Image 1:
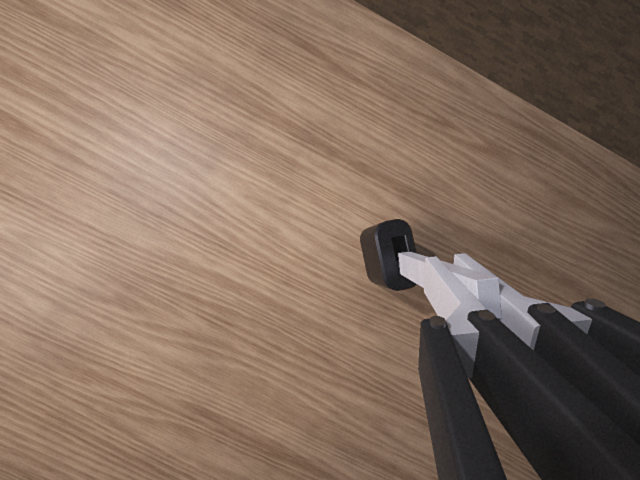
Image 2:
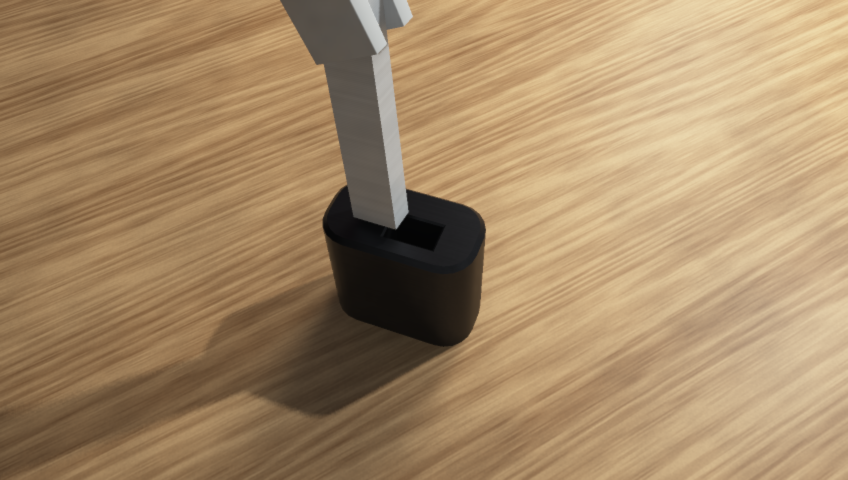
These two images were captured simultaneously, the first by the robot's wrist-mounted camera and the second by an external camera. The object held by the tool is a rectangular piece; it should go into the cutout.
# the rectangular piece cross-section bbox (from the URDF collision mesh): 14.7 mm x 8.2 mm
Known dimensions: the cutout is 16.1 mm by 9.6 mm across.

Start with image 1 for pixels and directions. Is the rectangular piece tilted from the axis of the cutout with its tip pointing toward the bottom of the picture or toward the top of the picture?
up
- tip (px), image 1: (405, 262)
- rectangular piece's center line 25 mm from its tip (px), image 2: (370, 150)
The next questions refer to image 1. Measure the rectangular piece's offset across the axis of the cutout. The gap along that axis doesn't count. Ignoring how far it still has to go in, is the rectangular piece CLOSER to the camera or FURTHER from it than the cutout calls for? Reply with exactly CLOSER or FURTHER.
FURTHER
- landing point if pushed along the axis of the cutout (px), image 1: (403, 262)
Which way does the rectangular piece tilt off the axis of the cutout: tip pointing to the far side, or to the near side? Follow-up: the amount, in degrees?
5° to the far side
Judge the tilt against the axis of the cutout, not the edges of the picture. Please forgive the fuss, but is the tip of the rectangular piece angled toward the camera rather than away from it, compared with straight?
No
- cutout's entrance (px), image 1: (400, 248)
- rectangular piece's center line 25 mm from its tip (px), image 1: (418, 268)
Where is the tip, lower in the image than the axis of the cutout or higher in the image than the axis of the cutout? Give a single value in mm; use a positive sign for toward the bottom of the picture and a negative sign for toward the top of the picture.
10
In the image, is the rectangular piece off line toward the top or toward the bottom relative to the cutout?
Toward the bottom
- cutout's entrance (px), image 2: (413, 230)
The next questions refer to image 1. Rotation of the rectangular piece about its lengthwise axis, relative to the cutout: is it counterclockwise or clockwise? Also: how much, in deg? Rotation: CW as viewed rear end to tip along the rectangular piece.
5° clockwise
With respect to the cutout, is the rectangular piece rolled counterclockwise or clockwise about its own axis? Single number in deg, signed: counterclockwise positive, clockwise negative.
-5
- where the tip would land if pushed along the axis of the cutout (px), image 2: (381, 220)
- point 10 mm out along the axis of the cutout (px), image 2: (411, 209)
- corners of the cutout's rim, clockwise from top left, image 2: (394, 212), (443, 226), (432, 249), (382, 235)
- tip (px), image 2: (381, 215)
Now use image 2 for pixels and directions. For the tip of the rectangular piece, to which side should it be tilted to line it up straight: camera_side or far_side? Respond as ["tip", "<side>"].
["tip", "far_side"]
